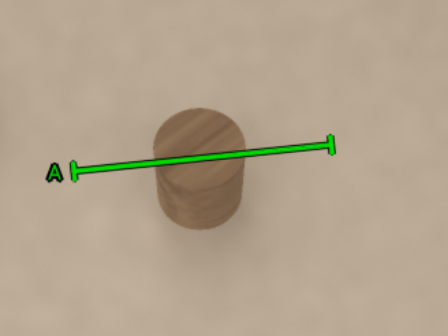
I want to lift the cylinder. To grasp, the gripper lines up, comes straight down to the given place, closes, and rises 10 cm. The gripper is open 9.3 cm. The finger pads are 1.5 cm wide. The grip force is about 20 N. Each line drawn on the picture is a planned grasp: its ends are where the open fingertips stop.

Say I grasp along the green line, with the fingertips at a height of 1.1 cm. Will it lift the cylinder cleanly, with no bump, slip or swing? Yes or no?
Yes
